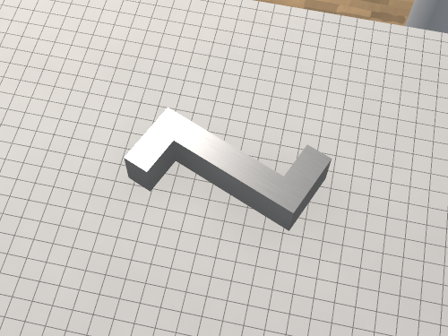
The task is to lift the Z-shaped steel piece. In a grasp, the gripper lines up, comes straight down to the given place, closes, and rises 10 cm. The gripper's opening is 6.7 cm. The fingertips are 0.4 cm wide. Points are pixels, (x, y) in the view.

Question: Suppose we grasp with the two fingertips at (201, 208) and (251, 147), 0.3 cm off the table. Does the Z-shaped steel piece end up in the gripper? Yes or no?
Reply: Yes
